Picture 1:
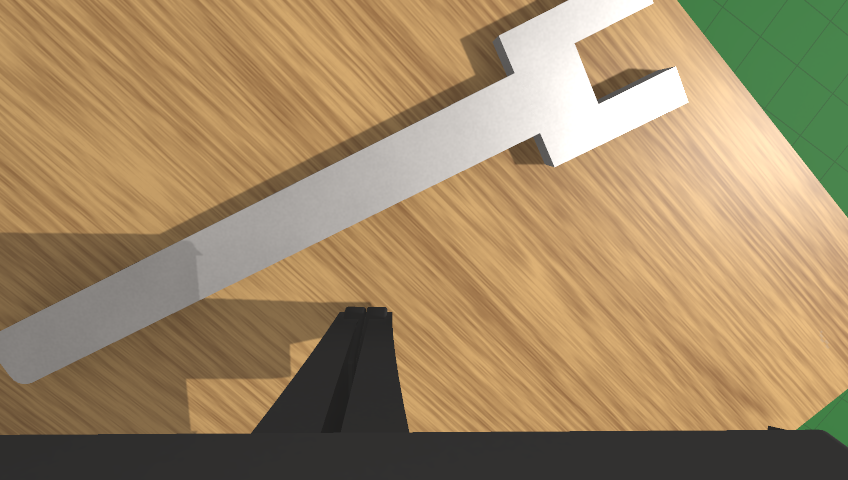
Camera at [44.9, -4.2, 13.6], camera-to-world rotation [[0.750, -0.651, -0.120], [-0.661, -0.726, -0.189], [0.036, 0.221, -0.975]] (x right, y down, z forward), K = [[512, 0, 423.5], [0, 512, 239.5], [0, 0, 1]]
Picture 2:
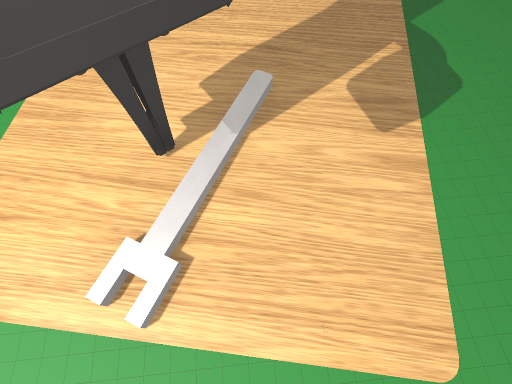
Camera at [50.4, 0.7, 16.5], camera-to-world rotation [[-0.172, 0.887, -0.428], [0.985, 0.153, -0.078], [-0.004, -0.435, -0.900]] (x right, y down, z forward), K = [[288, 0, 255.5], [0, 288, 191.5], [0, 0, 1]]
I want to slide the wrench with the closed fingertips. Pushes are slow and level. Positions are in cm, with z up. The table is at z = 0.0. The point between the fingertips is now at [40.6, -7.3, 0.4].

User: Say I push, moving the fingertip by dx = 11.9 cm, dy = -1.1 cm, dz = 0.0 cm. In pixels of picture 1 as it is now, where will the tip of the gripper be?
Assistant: [751, 49]

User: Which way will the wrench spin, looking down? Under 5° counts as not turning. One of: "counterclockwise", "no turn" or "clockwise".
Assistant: no turn
